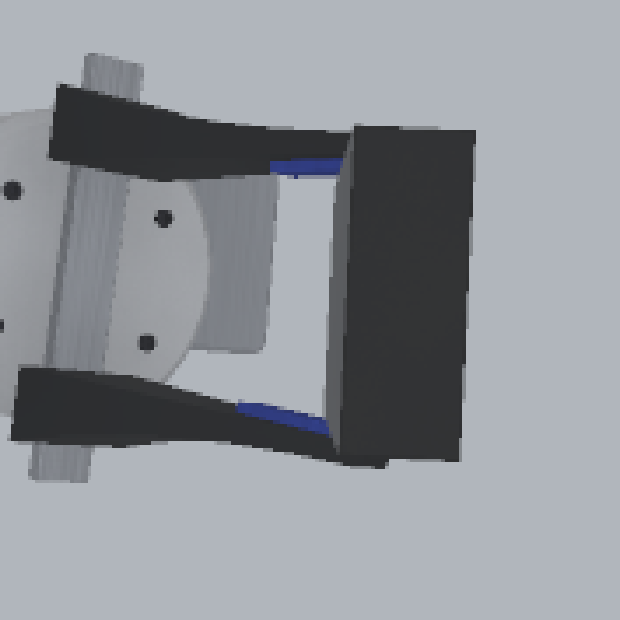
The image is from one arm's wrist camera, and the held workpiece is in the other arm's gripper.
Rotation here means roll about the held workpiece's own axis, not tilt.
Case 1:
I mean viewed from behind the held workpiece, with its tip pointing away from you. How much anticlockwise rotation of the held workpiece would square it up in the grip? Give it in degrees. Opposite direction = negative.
5

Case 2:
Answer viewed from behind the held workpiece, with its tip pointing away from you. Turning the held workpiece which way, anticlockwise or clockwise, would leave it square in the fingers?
anticlockwise

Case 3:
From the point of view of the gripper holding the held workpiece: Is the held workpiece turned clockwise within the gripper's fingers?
yes

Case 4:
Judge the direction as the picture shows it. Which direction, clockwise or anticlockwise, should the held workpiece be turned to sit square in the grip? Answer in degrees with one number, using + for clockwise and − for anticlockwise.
5
